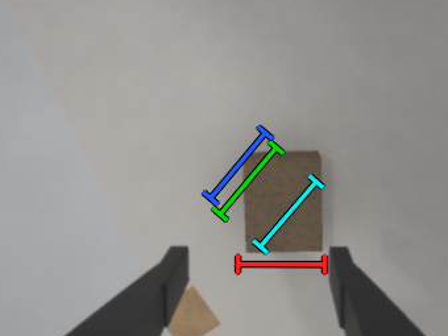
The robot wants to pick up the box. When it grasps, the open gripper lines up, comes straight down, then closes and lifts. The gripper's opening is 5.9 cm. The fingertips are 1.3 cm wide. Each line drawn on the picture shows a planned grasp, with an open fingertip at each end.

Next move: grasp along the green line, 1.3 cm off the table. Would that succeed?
No
